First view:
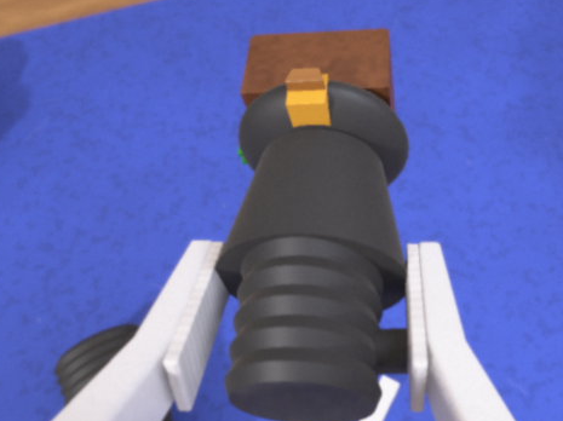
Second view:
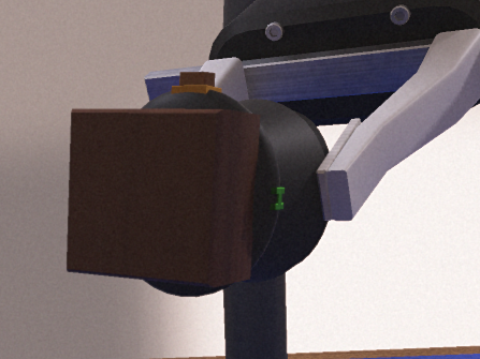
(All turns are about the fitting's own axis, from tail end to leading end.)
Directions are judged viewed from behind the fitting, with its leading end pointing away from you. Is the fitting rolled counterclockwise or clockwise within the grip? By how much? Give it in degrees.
5 deg counterclockwise
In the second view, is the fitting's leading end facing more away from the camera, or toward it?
toward
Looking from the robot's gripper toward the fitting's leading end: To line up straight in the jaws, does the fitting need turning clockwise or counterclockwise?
clockwise
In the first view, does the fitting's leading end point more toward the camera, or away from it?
away
